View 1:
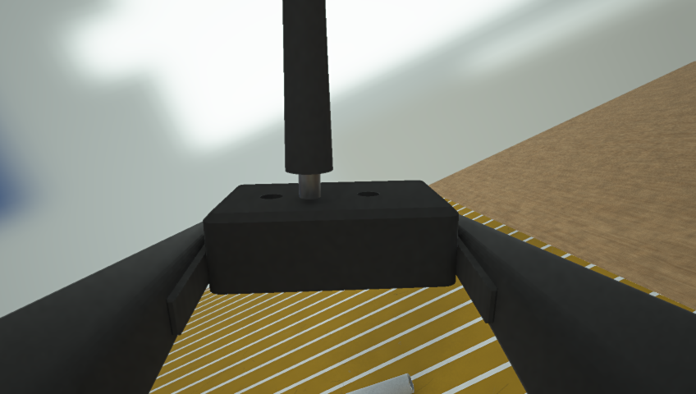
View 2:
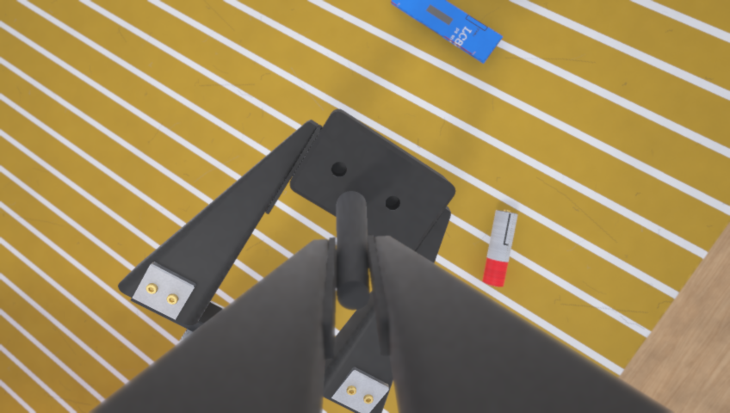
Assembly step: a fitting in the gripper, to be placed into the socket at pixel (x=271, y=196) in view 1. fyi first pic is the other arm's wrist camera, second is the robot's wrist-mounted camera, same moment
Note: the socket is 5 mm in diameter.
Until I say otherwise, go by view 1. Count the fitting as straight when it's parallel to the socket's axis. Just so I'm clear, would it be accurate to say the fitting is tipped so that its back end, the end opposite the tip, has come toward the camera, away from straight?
Yes
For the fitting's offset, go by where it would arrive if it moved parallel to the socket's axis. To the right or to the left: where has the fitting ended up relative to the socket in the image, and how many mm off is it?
To the right, 8.1 mm
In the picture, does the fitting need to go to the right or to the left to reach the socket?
It needs to go to the left.
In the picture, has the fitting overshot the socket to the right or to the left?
It has overshot to the right.
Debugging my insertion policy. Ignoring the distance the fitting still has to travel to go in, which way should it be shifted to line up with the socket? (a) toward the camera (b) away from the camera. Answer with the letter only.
b
